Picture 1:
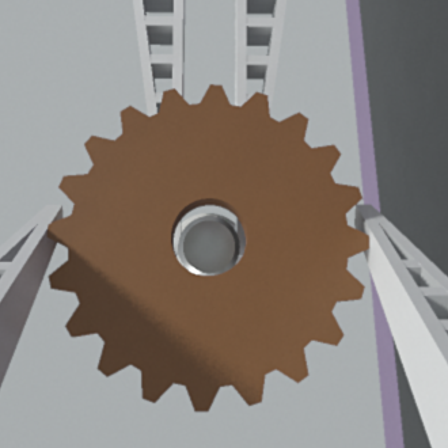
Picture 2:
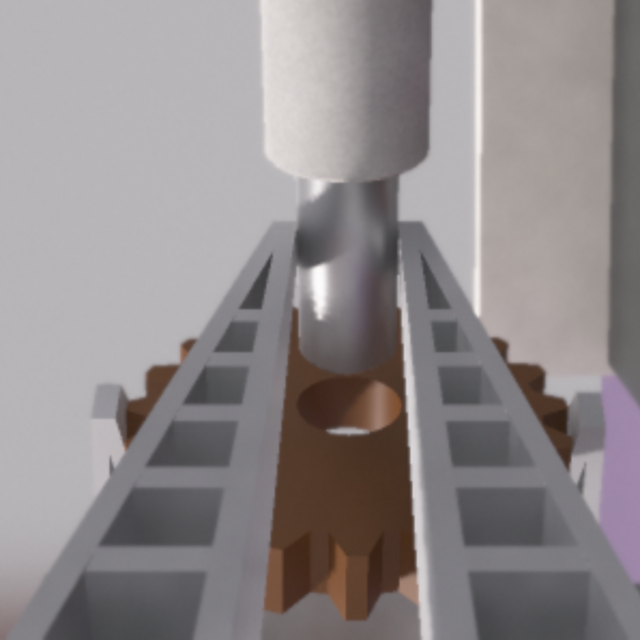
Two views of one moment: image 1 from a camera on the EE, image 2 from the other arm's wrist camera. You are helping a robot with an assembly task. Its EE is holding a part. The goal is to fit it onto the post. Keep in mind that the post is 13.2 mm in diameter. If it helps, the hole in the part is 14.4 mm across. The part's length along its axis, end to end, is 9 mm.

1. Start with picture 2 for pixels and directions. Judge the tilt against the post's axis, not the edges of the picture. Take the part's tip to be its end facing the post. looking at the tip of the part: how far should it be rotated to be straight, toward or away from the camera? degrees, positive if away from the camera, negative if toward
-2°

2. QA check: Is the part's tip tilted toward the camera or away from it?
The tip is tilted 2° away from the camera.
